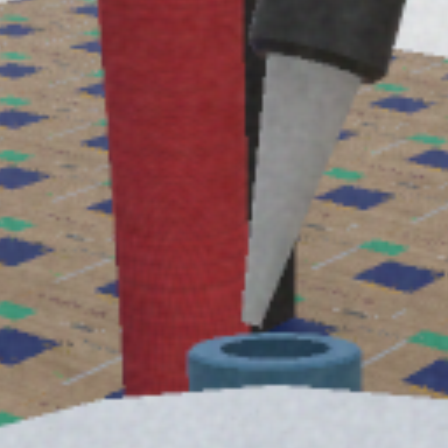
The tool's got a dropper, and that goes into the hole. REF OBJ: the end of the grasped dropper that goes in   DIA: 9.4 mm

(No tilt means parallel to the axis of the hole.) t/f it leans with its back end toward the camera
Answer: false
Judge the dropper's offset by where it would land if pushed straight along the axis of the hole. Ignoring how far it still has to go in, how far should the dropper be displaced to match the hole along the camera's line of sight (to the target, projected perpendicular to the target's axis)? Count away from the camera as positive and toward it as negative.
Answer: +5.8 mm
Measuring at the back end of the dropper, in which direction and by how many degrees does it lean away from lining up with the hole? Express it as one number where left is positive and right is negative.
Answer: -14.6°
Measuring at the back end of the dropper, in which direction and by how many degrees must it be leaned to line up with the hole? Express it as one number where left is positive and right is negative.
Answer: +14.6°
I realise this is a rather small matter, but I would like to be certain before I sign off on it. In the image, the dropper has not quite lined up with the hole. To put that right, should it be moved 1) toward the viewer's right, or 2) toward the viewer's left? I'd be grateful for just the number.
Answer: 1
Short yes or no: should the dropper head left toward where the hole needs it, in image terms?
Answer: No
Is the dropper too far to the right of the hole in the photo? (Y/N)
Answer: N
